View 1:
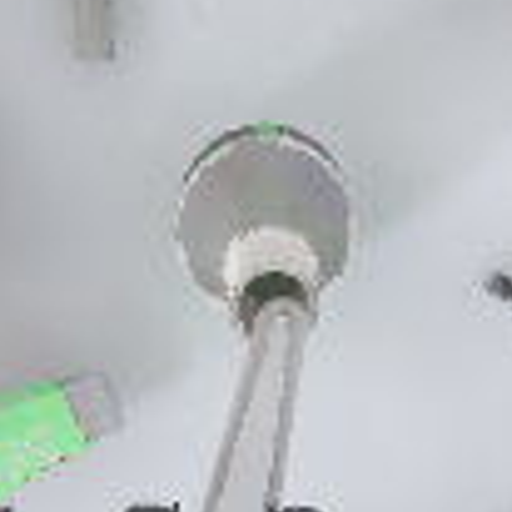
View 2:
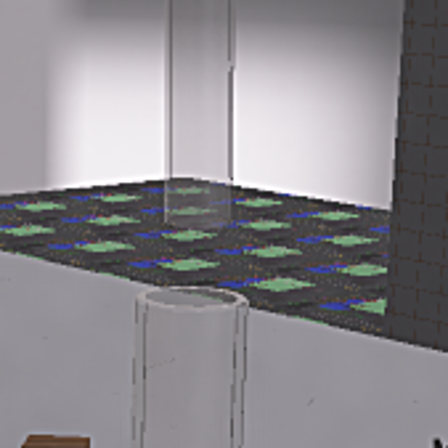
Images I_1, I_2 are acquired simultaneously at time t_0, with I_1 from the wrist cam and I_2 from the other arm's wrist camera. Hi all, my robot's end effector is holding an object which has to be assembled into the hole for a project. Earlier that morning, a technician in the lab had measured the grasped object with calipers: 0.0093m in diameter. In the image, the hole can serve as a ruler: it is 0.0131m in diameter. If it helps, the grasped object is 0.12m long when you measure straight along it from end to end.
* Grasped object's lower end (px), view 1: [282, 324]
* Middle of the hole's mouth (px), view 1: [274, 307]
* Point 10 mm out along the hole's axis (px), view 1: [275, 321]
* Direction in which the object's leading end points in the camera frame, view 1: [0.09, -0.35, 0.93]
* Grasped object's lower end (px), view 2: [199, 222]
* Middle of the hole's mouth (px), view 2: [191, 297]
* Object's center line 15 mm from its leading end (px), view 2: [199, 115]
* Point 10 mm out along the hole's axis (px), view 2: [193, 227]
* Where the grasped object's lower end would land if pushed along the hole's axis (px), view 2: [196, 296]
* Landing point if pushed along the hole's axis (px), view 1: [280, 309]
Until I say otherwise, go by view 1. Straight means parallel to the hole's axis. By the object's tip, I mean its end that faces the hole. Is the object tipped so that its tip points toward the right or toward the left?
Its tip points toward the right.
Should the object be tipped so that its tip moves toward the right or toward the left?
Its tip should move toward the left.
